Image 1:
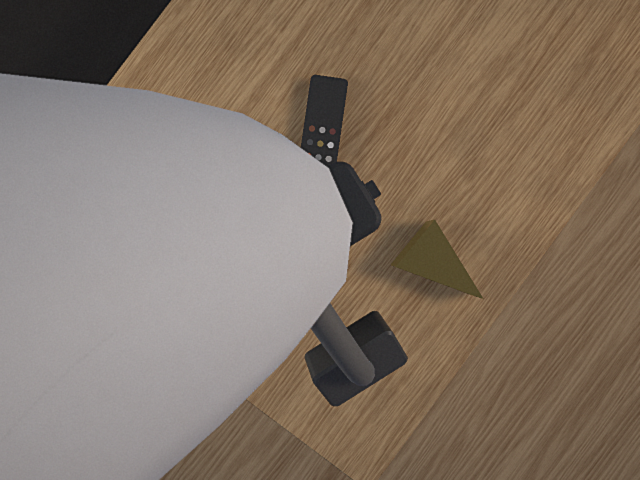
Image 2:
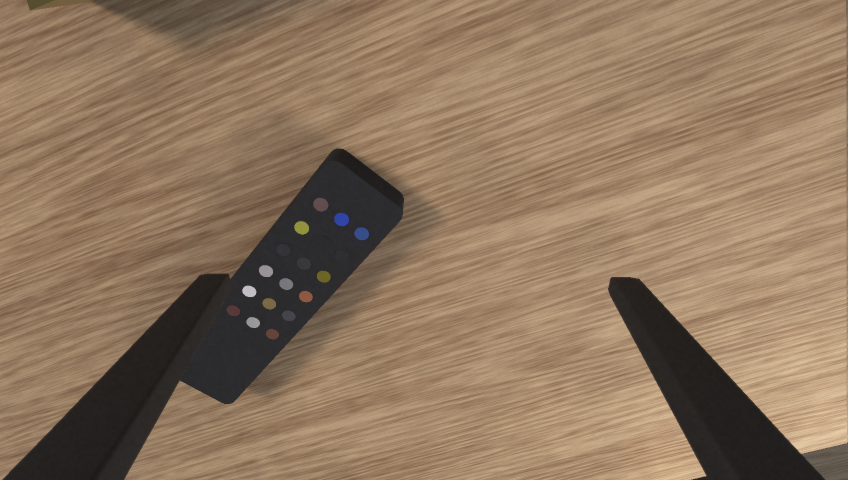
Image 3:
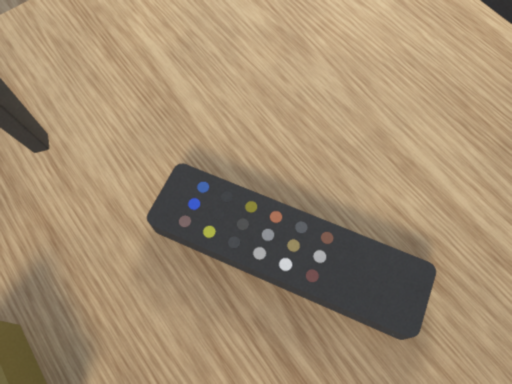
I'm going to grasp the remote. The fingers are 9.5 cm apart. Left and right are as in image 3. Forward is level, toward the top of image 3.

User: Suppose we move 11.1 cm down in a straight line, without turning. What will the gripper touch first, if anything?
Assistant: Nothing
